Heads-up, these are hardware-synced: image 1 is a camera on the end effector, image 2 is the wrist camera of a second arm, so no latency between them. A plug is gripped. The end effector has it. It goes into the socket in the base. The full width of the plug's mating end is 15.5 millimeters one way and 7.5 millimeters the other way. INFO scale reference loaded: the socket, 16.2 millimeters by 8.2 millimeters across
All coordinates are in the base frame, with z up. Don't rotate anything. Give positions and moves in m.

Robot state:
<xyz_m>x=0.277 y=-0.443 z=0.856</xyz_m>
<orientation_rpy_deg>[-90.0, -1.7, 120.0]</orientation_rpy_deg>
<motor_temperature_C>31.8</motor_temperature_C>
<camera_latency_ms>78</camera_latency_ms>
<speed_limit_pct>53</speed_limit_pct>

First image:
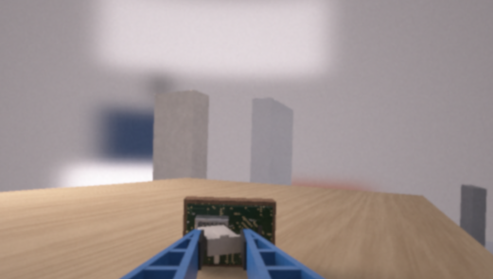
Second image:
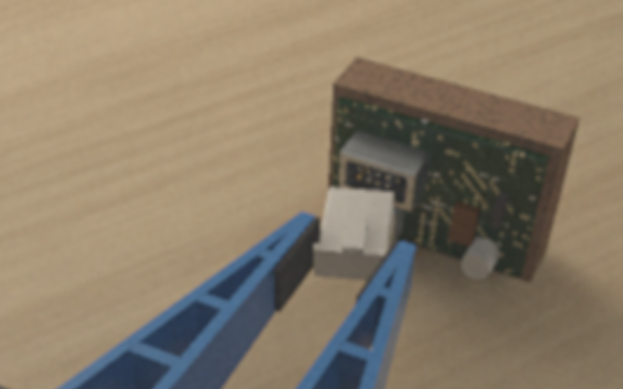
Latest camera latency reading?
78 ms
